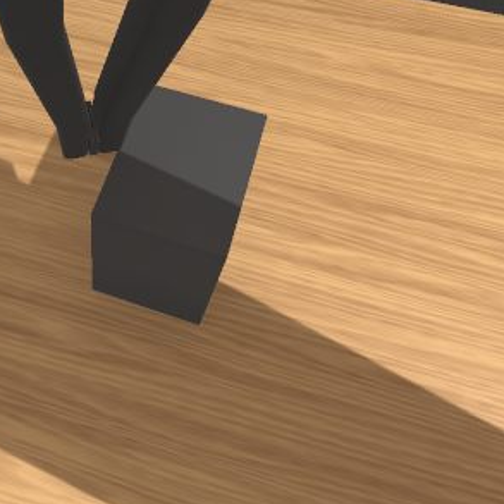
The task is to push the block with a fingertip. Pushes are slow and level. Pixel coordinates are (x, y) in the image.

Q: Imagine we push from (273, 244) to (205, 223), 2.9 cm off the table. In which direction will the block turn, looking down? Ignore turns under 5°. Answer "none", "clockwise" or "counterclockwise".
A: none
